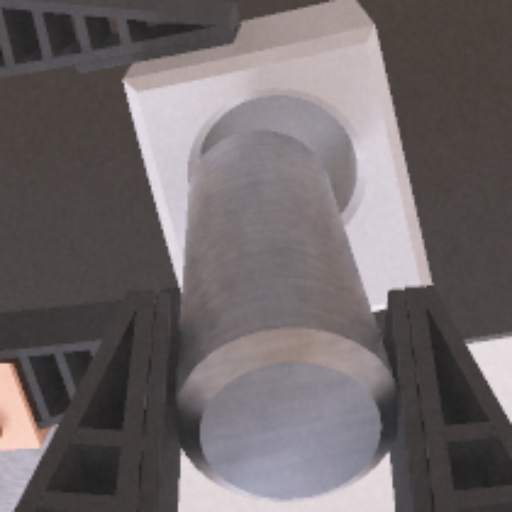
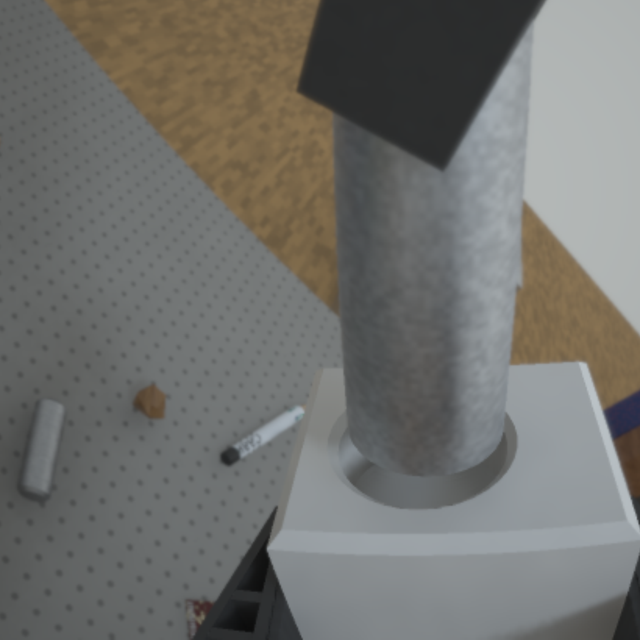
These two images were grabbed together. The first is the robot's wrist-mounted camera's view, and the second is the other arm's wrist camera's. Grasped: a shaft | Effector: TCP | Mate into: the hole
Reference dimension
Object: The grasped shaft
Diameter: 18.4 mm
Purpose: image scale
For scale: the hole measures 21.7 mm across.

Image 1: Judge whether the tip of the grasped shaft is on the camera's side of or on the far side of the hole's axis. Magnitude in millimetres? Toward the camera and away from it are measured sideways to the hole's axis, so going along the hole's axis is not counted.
far side, 1 mm
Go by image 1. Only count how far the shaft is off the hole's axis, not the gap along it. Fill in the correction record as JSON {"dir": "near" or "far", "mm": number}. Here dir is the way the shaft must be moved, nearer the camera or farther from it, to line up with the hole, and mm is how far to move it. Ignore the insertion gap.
{"dir": "near", "mm": 1}
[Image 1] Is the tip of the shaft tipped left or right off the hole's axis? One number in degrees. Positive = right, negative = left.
-2
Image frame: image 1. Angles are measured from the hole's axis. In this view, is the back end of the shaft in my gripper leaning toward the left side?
No
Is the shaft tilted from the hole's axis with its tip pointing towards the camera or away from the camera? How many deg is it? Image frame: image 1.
towards, 3°
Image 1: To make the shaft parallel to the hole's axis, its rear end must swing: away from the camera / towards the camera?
towards
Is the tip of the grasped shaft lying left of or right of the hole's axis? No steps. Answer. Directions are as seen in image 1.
left
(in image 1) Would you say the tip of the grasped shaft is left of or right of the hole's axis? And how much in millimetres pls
left, 3 mm
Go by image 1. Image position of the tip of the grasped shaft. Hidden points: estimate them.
(259, 190)
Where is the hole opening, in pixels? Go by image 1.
(277, 174)
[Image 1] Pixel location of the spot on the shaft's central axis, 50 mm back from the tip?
(286, 403)
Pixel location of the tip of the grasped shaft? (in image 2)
(425, 435)
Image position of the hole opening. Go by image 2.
(422, 438)
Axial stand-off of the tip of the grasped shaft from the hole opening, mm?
3 mm
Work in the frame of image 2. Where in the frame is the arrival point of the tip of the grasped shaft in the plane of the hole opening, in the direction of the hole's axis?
(426, 453)
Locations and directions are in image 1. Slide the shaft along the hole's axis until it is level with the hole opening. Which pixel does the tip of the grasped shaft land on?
(259, 183)
